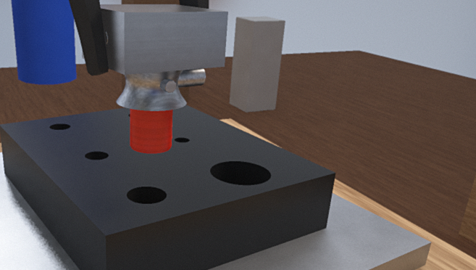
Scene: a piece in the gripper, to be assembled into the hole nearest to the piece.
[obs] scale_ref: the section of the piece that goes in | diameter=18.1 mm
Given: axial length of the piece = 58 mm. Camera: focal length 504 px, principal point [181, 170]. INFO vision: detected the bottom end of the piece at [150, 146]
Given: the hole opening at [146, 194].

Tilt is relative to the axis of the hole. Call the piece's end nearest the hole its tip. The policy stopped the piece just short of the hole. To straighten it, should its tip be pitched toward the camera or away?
Its tip should be pitched away from the camera.

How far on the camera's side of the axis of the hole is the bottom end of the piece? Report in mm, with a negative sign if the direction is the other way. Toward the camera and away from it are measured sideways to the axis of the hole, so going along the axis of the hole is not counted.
4

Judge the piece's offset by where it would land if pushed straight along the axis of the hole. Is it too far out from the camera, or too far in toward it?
Too far in toward the camera, 4 mm.
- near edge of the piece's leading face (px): [150, 153]
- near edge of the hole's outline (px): [146, 204]
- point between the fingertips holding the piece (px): [153, 69]
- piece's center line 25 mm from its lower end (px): [151, 90]
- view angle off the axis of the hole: 64 degrees
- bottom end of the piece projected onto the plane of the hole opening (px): [150, 199]
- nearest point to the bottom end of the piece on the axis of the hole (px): [147, 143]
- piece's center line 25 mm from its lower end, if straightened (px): [151, 90]
